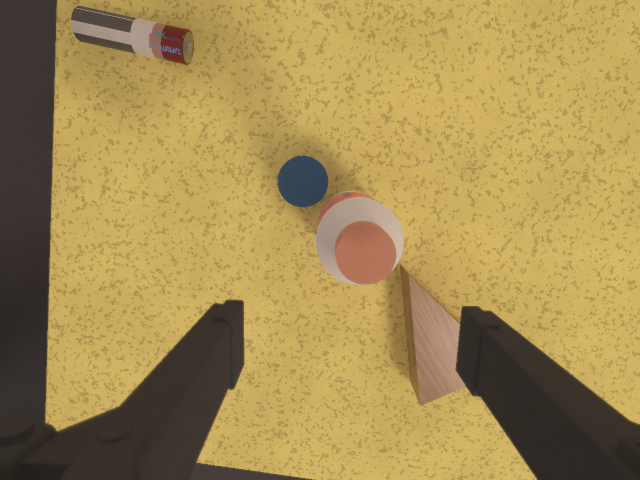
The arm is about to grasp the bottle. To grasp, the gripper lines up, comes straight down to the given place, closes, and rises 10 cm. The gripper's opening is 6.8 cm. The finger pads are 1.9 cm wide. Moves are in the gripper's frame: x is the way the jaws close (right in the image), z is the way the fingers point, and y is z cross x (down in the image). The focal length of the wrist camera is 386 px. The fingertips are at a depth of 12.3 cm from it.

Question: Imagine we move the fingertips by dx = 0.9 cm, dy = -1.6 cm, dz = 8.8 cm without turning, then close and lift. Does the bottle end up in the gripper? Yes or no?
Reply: Yes
